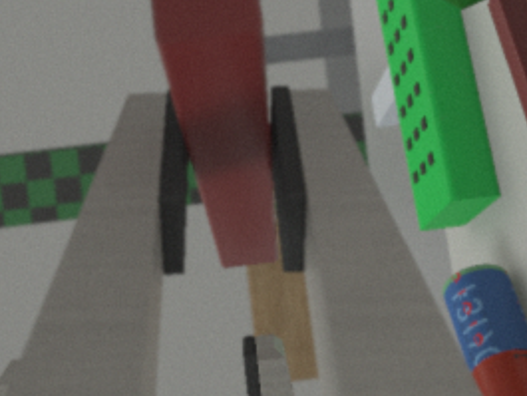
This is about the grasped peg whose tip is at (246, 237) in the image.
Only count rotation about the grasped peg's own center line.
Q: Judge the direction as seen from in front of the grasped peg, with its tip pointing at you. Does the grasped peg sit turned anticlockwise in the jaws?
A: No
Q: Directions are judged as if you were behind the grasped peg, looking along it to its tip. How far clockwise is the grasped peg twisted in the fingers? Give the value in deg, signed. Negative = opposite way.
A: -5.5
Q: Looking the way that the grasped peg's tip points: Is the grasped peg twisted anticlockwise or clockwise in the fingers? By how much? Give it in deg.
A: 5.5° anticlockwise
